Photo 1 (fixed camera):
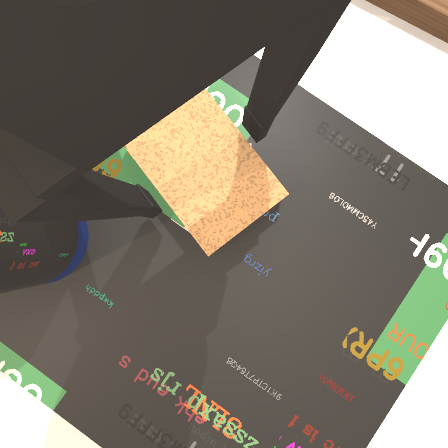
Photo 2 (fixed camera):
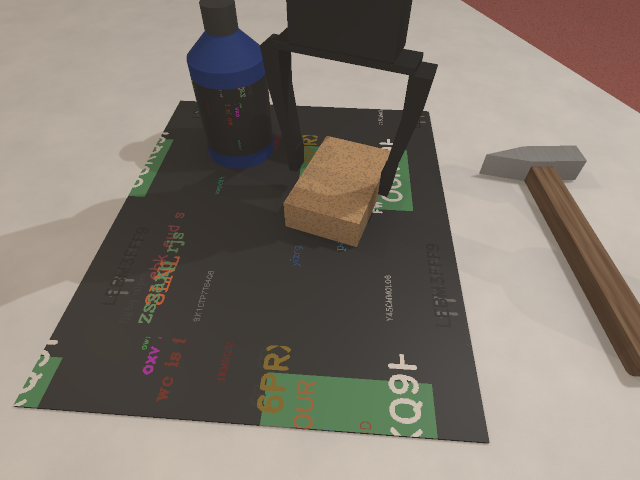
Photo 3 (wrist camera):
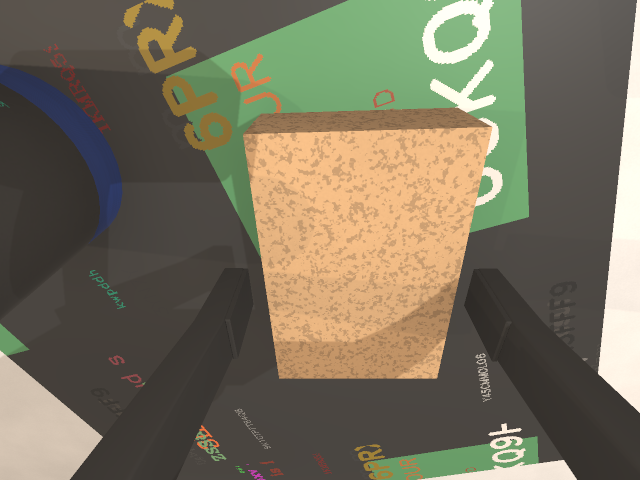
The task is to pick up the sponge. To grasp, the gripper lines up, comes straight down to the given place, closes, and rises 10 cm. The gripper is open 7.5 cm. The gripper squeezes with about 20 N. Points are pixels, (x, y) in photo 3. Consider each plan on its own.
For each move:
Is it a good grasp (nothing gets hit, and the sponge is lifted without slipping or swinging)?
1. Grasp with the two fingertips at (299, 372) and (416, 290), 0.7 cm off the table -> No.
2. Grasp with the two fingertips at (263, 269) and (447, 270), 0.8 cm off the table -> Yes.
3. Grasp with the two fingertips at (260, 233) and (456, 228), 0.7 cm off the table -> Yes.
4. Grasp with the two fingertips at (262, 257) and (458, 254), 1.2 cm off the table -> Yes.
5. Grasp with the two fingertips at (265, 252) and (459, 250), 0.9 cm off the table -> Yes.
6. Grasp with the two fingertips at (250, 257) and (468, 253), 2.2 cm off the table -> Yes.
